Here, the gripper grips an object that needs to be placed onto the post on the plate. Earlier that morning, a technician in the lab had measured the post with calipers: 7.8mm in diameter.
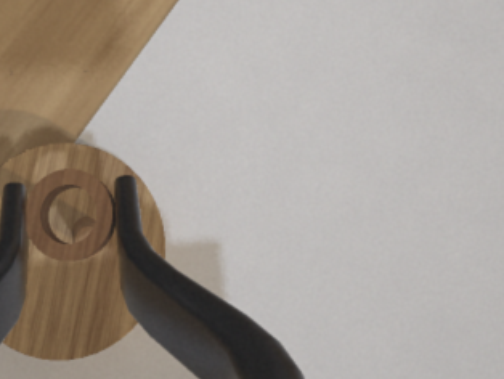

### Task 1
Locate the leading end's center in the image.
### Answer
[75, 215]
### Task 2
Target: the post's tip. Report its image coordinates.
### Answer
[88, 240]
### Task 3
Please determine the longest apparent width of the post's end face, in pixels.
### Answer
28
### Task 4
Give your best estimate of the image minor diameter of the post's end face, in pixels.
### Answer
26
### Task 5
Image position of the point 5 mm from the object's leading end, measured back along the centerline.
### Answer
[71, 214]
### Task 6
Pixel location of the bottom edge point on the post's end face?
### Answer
[88, 254]
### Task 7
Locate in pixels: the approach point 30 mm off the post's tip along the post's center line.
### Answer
[91, 250]
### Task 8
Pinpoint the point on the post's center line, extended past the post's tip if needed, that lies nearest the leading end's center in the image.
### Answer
[89, 246]
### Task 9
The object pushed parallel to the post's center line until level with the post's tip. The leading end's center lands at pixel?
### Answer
[75, 213]
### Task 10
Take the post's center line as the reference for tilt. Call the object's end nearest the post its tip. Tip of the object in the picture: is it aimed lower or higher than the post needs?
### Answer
lower
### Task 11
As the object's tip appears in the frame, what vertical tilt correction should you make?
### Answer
Tip tilted up
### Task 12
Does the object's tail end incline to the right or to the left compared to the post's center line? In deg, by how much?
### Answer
9° left
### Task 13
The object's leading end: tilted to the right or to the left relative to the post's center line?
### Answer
Right
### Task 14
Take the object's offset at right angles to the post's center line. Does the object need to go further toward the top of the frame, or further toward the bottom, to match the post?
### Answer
Further toward the bottom
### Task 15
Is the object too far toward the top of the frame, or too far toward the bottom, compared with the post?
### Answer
Too far toward the top
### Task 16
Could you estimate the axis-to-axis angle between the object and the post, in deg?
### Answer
10
